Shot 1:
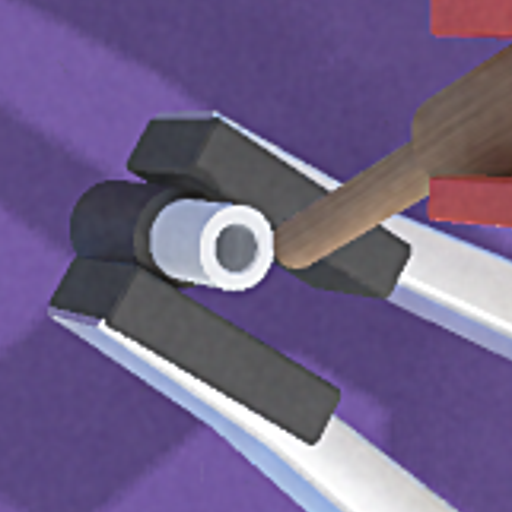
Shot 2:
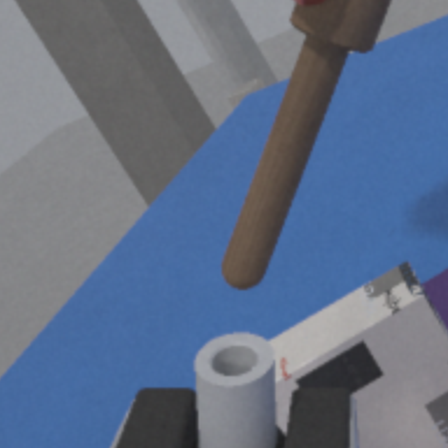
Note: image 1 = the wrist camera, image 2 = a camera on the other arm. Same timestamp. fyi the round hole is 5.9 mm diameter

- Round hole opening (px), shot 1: (237, 247)
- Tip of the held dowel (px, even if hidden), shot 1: (284, 250)
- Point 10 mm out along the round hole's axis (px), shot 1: (278, 254)
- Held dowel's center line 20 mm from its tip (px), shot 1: (378, 193)
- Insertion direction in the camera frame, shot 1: [-0.49, 0.02, 0.87]
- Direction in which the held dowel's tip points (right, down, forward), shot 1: [-0.49, 0.40, 0.78]
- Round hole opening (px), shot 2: (235, 358)
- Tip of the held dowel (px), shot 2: (236, 286)
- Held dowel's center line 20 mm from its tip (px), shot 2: (290, 141)
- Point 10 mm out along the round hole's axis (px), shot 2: (232, 292)
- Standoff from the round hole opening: 0.0108 m
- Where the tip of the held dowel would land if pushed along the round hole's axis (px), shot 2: (239, 357)
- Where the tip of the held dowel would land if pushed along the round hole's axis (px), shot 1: (238, 243)

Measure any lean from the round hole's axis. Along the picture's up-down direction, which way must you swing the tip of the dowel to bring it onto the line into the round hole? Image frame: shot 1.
Upward
